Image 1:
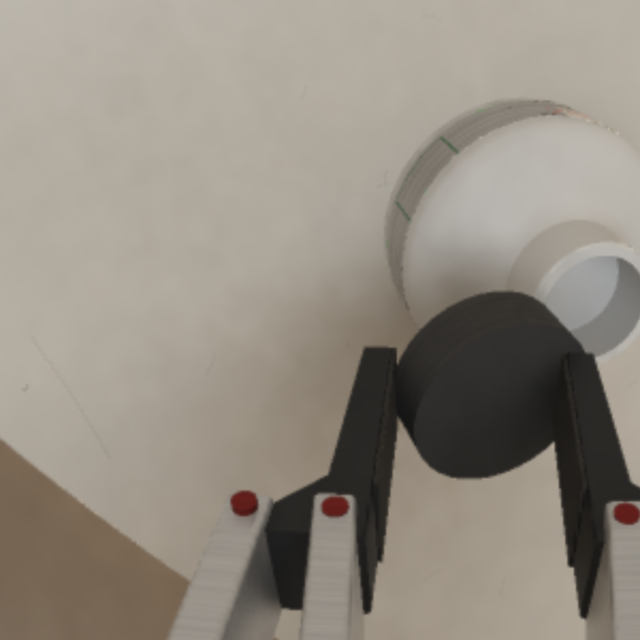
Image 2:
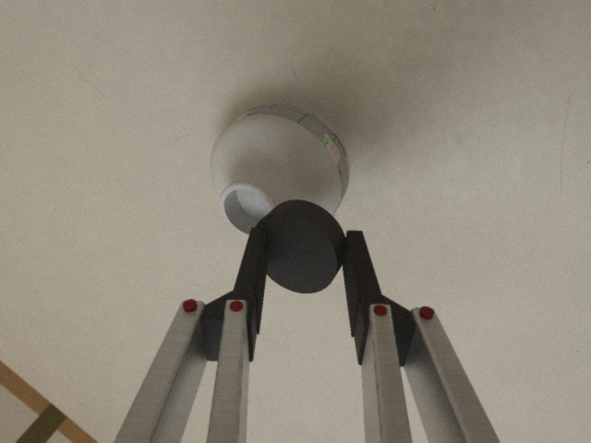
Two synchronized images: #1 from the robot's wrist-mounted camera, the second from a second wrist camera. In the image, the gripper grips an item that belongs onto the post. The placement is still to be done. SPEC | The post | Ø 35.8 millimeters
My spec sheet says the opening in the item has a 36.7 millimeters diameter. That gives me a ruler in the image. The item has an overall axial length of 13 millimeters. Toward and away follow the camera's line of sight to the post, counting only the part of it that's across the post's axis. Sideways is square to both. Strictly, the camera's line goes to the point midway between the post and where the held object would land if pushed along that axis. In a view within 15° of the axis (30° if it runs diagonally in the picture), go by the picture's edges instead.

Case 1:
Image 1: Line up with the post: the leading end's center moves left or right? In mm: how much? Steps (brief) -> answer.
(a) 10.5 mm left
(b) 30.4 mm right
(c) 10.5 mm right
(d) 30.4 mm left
Leading end at (478, 370), post at (594, 308)
Gap along the axis ≈ 14.0 mm
Pushed straight on, it lands at (459, 340)
Its miss has a component of 124.8 px left
Scale that way ≈ 4.1 px/mm
Offset = 124.8 / 4.1 = 30.4 mm
So: b

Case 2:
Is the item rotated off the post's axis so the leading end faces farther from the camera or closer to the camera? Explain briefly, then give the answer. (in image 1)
If it were straight, the item would be seen about 38° from end-on
It's seen about 46° from end-on
Its rear end leans 46 - 38 = 8° farther from the camera, so its leading end points closer to the camera
So: closer
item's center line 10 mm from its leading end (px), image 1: (498, 397)
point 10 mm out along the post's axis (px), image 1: (613, 327)
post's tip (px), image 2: (249, 213)
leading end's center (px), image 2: (305, 240)
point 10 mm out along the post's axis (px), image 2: (240, 224)
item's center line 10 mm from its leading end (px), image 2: (295, 250)
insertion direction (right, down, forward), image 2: [0.34, -0.56, 0.76]
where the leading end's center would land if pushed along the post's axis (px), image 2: (314, 223)

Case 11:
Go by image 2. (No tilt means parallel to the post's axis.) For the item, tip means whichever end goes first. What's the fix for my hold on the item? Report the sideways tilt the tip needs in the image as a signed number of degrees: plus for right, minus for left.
-8°

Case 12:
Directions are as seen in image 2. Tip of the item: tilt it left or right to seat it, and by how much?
Left by 8°
